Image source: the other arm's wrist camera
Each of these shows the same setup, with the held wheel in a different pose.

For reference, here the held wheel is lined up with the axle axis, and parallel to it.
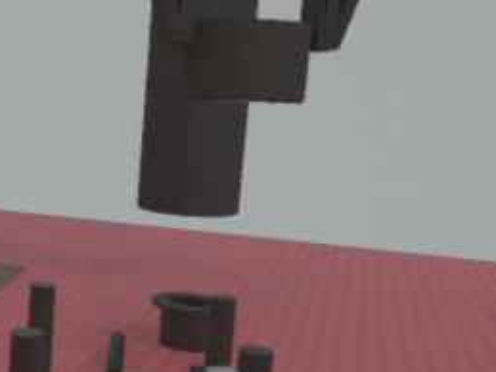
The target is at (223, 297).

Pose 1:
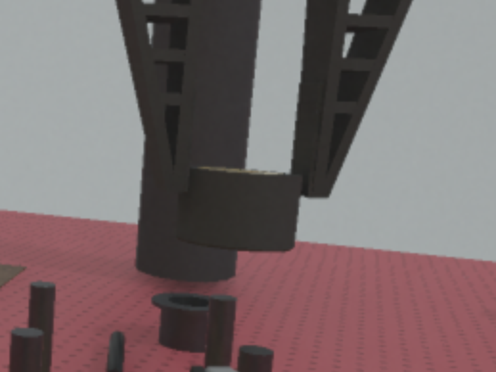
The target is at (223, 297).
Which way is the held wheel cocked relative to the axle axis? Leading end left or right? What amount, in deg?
Left, 1°
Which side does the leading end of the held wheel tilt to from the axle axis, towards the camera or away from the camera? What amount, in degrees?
Towards, 2°

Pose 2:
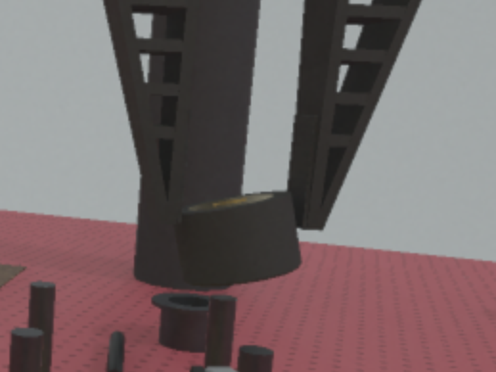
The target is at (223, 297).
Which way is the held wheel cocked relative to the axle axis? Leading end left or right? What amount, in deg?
Right, 14°

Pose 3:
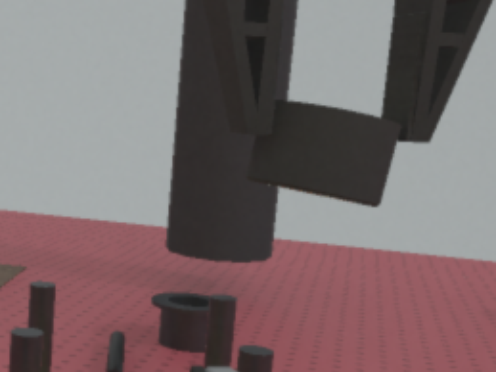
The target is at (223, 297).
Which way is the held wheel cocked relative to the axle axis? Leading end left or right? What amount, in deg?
Left, 8°
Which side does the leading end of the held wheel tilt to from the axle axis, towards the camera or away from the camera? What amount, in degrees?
Towards, 5°

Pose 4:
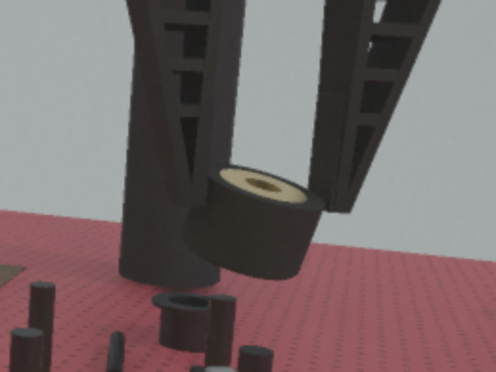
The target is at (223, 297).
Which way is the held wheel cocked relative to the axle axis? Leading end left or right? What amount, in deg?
Left, 13°
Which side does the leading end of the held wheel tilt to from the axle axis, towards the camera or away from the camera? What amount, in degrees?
Away, 9°

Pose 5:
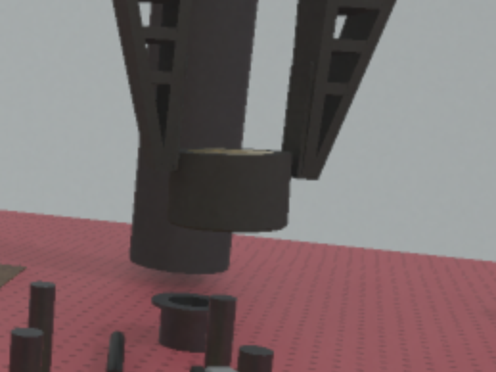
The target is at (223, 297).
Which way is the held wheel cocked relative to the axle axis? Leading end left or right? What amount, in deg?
Right, 2°

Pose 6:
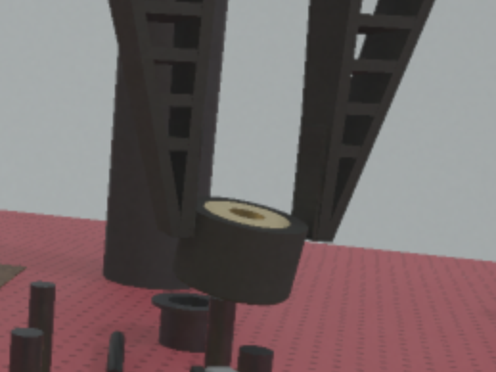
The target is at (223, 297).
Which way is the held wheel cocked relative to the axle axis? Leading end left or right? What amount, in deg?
Left, 8°
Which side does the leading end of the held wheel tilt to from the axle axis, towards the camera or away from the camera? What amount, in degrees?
Away, 6°

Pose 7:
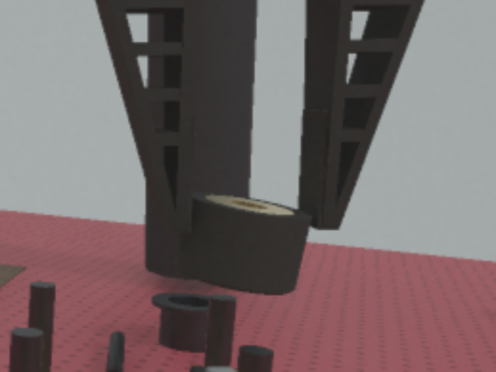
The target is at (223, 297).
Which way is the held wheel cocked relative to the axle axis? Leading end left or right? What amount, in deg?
Left, 7°
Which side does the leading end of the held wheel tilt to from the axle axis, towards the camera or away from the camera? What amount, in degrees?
Away, 1°
